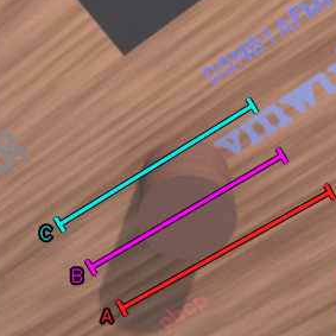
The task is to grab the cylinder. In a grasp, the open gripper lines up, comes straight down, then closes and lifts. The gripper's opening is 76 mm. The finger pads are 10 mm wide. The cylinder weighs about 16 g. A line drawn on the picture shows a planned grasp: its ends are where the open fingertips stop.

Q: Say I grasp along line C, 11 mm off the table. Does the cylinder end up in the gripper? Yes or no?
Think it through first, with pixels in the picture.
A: Open fingertips: [59, 224] and [252, 105]
Way in: clear.
The fingers overlap it by 13 mm from their tips.
They meet a corner or a slope.
That's too steep for friction to hold.
Answer: No
